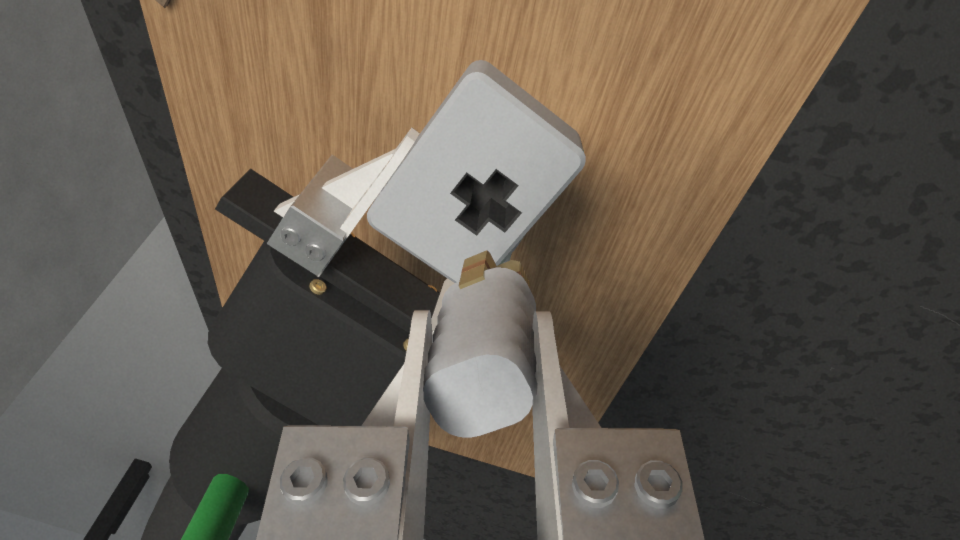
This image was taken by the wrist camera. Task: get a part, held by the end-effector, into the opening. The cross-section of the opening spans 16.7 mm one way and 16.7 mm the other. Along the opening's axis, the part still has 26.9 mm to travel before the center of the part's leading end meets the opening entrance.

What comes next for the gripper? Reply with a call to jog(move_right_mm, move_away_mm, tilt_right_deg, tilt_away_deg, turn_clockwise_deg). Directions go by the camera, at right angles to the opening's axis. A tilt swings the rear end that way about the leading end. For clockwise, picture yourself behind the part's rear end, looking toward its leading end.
jog(-3.5, -6.6, 1, 3, -27)
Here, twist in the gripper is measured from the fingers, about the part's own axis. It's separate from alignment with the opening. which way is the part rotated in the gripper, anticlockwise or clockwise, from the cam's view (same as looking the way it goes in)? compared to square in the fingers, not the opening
anticlockwise
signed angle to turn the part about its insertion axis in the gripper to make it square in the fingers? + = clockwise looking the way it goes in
+26°
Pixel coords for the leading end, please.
(492, 275)
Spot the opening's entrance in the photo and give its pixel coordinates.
(486, 203)
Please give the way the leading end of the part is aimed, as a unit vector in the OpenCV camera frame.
[0.07, -0.41, 0.91]
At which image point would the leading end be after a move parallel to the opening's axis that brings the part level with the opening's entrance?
(496, 227)
